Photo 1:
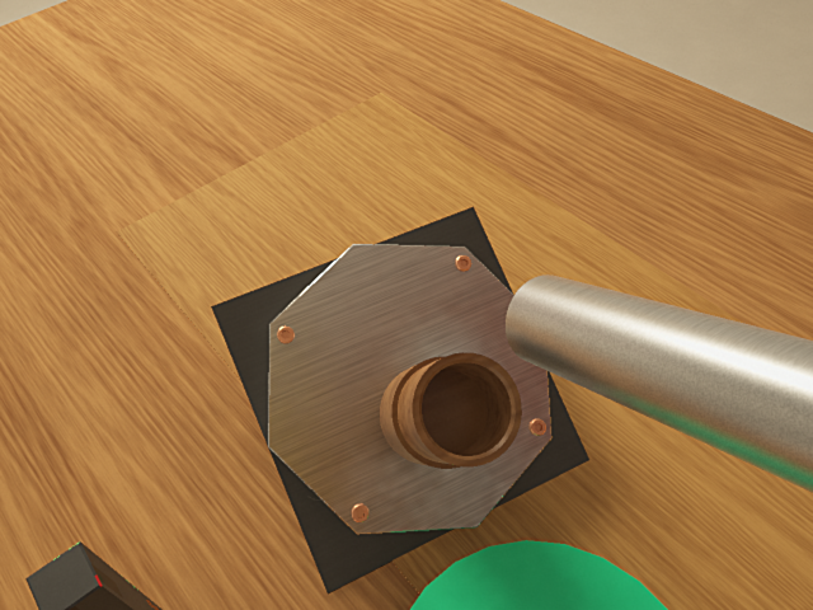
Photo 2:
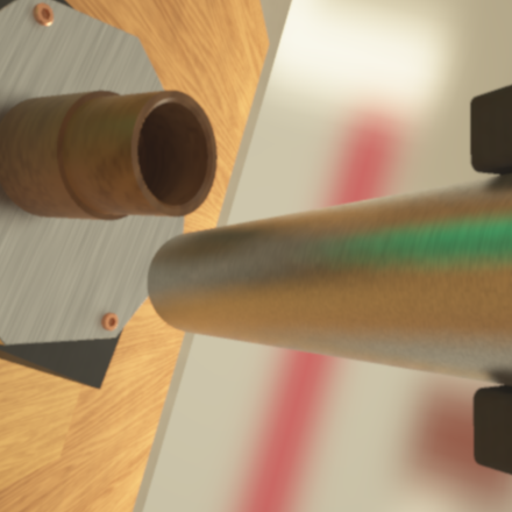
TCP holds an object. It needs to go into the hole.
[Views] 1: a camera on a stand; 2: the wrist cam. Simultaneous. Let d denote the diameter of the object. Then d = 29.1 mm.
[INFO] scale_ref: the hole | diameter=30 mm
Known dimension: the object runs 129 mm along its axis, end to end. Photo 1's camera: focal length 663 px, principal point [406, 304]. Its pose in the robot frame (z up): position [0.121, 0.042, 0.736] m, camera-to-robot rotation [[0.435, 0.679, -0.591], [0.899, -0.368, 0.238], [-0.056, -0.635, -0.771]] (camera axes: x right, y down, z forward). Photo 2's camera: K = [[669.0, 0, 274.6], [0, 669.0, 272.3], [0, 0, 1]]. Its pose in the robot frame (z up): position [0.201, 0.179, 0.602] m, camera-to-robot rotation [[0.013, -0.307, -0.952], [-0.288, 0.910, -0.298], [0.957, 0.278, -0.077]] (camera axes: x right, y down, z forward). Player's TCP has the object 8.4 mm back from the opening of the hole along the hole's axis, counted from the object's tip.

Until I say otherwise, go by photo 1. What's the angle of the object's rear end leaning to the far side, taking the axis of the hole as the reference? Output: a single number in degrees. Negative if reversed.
10
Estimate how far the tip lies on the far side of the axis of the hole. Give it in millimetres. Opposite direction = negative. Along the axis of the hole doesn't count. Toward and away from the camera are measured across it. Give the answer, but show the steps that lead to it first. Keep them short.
Photo 1: tip at [543, 319], hole at [467, 408]
Photo 2: tip at [195, 282], hole at [177, 154]
Let g be the gap along the axis, d the offset away from photo 1's camera, and s the offset downward in photo 1
s ≈ -20.0 mm
In photo 1 it looks 28.3 mm out along the axis: 0.27 g + 0.95 d + 0.16 s = 28.3
In photo 2 it looks 3.2 mm out along the axis: 0.74 g - 0.43 d - 0.52 s = 3.2
Solving: g = 8.2 mm, d = 30.8 mm
Answer: 30.8
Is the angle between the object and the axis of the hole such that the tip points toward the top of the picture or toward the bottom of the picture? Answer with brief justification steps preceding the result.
Tip at [543, 319]
50 mm back along its center line: [662, 361]
If it were straight, that would be at [618, 285]
The difference has a component of 85.3 px toward the bottom of the picture
At about 3.98 px/mm, that's 85.3 / 3.98 = 21.4 mm
Its rear end leans asin(21.4 / 50) = 25° that way, so its tip points toward the top of the picture
Answer: up
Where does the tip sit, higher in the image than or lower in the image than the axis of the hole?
higher
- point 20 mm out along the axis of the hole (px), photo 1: [486, 406]
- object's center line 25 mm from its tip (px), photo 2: [232, 282]
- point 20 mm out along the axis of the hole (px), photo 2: [231, 152]
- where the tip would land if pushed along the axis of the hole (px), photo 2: [174, 280]
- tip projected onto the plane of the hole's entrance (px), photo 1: [533, 323]
